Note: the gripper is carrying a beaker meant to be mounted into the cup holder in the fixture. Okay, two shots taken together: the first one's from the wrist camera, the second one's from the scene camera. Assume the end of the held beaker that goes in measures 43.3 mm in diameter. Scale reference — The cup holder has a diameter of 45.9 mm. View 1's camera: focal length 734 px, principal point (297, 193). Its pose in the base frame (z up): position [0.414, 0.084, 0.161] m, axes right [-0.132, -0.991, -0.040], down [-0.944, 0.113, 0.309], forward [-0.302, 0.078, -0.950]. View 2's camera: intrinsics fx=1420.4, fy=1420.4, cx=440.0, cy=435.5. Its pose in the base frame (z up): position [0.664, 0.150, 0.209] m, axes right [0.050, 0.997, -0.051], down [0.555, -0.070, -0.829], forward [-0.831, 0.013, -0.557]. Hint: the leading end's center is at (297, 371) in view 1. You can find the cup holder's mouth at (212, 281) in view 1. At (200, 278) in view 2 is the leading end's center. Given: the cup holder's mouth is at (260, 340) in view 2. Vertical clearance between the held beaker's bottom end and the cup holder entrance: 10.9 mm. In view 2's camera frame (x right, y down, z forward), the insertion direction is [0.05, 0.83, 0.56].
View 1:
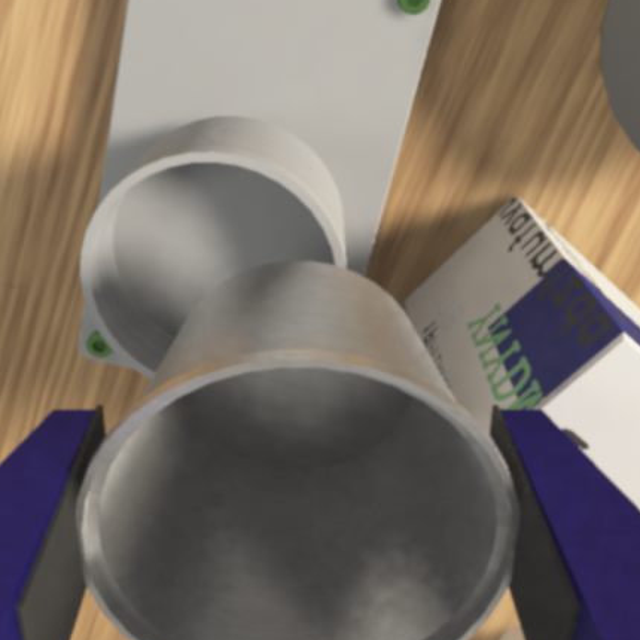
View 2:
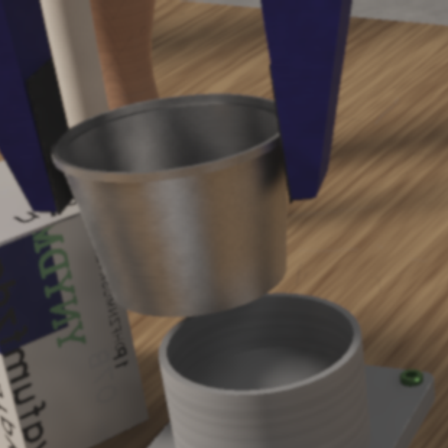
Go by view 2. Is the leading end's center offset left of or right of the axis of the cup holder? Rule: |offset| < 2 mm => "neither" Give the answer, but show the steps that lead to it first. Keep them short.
Leading end at (200, 278), cup holder at (260, 340)
Gap along the axis ≈ 10.9 mm
Pushed straight in, it lands at (206, 317)
Its miss has a component of 49.8 px left
Scale that way ≈ 4.06 px/mm
Offset = 49.8 / 4.06 = 12.3 mm
Answer: Left
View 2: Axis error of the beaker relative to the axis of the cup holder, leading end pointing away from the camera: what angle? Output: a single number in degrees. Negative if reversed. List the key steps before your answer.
If it were straight, the beaker would be seen about 63° from end-on
It's seen about 67° from end-on
Its back end leans 67 - 63 = 4° farther from the camera, so its leading end points closer to the camera
Answer: -4
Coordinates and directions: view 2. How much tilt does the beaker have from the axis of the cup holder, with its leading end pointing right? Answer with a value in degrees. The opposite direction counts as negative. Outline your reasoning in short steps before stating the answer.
Leading end at (200, 278)
30 mm back along its center line: (178, 163)
If it were straight, that would be at (181, 165)
The difference has a component of 3.0 px left
At about 4.27 px/mm, that's 3.0 / 4.27 = 0.7 mm
Its back end leans asin(0.7 / 30) = 1° that way, so its leading end points right
Answer: 1
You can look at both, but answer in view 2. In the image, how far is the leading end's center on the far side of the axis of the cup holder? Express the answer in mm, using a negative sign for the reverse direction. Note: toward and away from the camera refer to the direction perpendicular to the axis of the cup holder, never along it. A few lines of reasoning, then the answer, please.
View 2: leading end at (200, 278), cup holder at (260, 340)
View 1: leading end at (297, 371), cup holder at (212, 281)
Let g be the gap along the axis, d the offset away from view 2's camera, and s the offset to the right in view 2
s ≈ -12.3 mm
In view 2 it looks 17.2 mm out along the axis: 0.87 g + 0.49 d + 0.01 s = 17.2
In view 1 it looks 19.2 mm across the axis (right is positive): 0.58 d - 0.81 s = 19.2
Solving: g = 10.9 mm, d = 15.9 mm
Answer: 15.9
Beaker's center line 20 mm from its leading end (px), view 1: (297, 450)
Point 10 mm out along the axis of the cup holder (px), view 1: (204, 306)
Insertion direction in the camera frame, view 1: [0.04, -0.31, 0.95]
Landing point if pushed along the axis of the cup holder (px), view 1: (300, 340)
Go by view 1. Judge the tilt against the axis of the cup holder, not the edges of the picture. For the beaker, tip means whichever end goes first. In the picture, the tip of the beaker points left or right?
left
